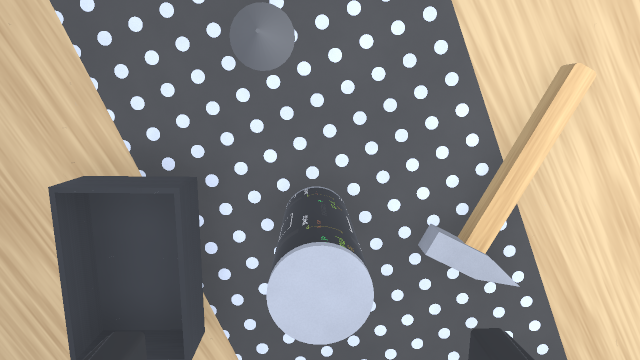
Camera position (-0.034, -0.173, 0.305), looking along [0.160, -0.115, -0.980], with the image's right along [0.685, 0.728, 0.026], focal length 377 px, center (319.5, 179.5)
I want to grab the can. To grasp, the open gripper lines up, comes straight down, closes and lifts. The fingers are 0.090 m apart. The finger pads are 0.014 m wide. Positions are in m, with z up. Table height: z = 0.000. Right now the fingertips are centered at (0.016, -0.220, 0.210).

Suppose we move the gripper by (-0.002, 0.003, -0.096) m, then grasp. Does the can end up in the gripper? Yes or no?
No

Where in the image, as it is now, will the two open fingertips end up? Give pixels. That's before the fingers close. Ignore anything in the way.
(224, 231) and (395, 231)

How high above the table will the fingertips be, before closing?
0.115 m

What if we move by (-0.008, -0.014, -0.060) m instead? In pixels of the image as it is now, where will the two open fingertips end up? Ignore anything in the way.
(170, 275) and (376, 274)

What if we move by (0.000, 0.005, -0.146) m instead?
(246, 206) and (383, 206)

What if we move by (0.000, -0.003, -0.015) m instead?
(160, 333) and (441, 330)

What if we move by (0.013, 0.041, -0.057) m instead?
(294, 228) and (506, 228)

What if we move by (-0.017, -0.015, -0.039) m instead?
(130, 284) and (368, 282)

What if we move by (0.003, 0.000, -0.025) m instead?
(184, 314) and (443, 312)
